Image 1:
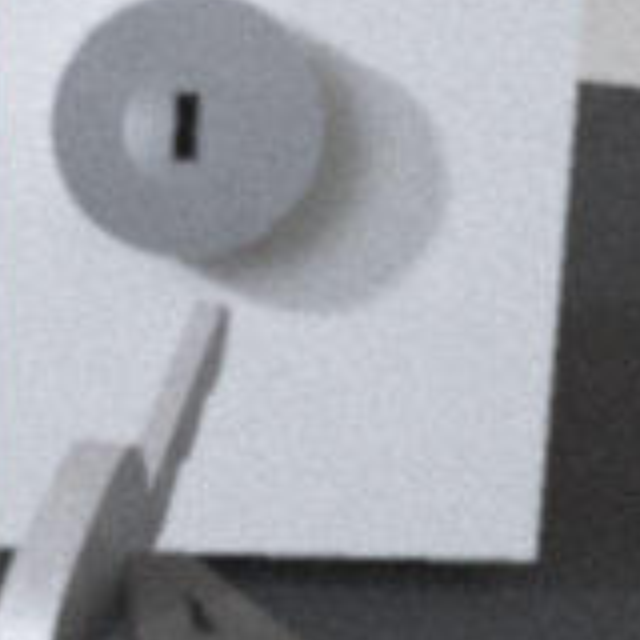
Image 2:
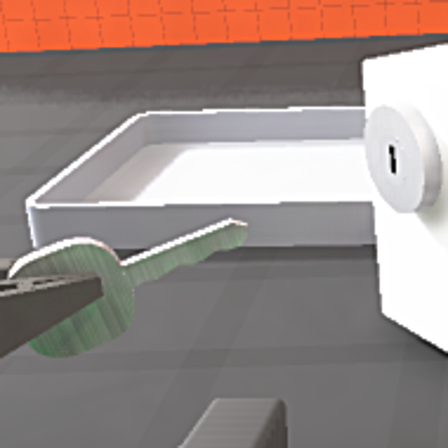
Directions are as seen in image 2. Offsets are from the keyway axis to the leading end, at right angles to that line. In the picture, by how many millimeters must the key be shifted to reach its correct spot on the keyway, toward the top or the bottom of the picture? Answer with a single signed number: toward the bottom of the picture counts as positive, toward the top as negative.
-7.0 mm
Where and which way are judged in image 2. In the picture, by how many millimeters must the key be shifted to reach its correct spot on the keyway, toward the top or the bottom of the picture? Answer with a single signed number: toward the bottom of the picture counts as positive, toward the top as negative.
-7.0 mm
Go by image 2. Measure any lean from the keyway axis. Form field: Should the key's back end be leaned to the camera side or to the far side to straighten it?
The back end should be leaned 20° to the camera side.
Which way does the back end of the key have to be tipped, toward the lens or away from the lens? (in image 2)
Toward the lens
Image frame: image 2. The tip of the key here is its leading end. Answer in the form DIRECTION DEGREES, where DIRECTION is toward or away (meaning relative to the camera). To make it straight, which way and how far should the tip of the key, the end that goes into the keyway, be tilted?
away 20
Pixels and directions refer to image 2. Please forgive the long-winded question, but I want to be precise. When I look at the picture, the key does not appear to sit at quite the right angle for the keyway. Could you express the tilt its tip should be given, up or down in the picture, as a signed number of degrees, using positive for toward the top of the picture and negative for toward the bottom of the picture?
-7°
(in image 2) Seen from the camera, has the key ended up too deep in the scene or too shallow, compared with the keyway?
Too deep
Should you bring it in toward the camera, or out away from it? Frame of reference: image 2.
In toward the camera
